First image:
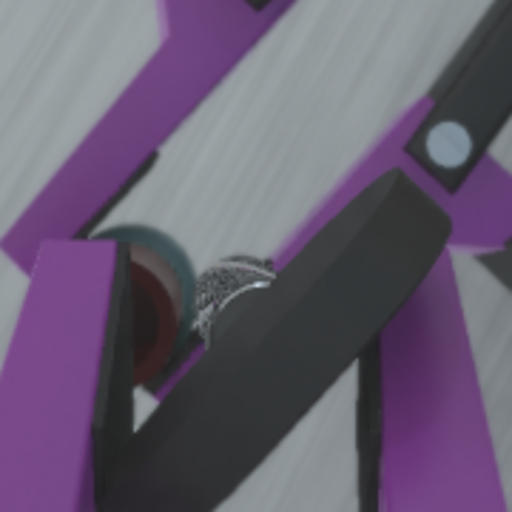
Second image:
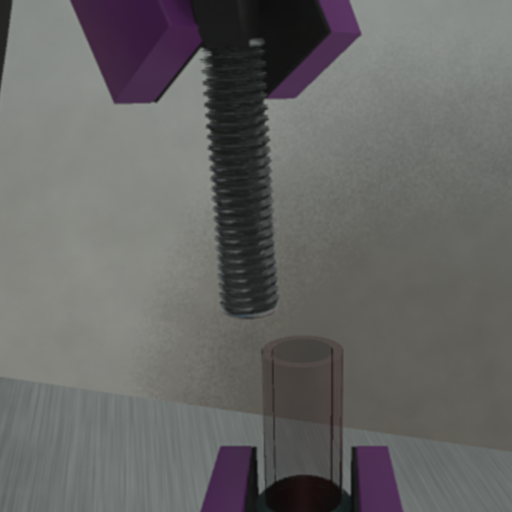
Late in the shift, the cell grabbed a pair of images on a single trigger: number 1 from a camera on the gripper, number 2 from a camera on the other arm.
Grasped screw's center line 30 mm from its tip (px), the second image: (234, 74)
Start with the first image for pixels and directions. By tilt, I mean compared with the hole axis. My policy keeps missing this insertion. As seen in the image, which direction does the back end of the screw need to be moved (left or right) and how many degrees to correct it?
Left, 3 degrees
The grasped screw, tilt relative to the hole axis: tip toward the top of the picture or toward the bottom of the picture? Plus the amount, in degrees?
0°
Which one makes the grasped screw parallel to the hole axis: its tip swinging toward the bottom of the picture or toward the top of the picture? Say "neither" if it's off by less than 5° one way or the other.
neither
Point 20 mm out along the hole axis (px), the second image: (301, 218)
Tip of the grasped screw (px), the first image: (238, 301)
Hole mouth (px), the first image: (109, 325)
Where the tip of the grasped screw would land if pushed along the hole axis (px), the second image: (252, 379)
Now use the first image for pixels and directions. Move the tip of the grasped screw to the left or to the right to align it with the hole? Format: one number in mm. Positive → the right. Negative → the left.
-12
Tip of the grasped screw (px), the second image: (250, 308)
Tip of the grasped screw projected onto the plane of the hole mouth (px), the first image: (238, 292)
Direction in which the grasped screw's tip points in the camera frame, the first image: [-0.07, 0.16, 0.98]
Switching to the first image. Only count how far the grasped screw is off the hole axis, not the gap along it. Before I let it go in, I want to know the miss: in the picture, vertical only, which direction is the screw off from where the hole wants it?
Up
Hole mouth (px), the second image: (302, 350)
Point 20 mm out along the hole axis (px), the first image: (93, 348)
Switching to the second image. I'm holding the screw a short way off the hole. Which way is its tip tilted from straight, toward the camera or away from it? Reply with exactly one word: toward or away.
away
